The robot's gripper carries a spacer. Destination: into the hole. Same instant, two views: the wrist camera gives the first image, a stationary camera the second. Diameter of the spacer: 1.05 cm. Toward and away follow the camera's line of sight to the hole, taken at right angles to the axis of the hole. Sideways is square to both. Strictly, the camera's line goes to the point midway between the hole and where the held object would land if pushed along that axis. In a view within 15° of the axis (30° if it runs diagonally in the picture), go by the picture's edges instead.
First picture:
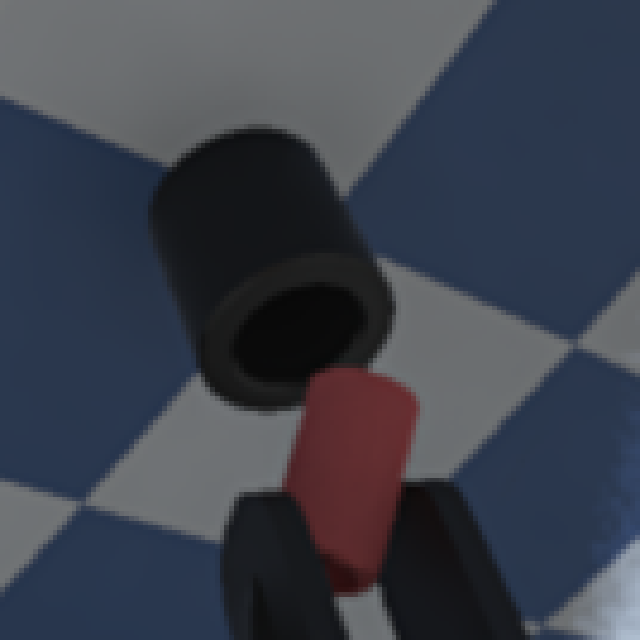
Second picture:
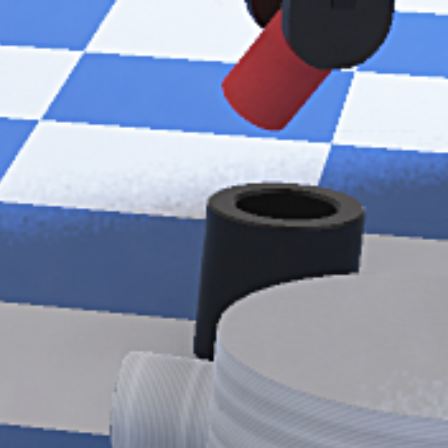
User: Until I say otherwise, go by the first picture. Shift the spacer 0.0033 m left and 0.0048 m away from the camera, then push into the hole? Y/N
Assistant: No. Swing the spacer's tail end 34° right and 5° toward the camera, pivoting on its tip. Then make that move, and guide it straight in.

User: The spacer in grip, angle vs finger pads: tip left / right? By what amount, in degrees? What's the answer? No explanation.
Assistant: right, 26°
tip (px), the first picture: x=364, y=398
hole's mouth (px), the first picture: x=299, y=339
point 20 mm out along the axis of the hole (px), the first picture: x=364, y=490
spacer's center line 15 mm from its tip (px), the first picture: x=323, y=549
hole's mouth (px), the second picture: x=286, y=204
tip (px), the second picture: x=255, y=102
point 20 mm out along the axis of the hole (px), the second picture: x=302, y=58
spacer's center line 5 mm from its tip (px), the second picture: x=276, y=75
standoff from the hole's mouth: 0.0142 m
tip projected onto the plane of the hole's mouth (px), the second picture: x=244, y=205
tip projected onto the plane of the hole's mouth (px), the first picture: x=315, y=294

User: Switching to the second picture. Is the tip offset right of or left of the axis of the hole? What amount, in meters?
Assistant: left, 0.0055 m

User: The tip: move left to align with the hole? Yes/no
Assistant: no

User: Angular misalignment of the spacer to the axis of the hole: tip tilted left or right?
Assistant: left

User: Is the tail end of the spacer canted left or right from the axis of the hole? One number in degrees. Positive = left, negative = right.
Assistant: -30
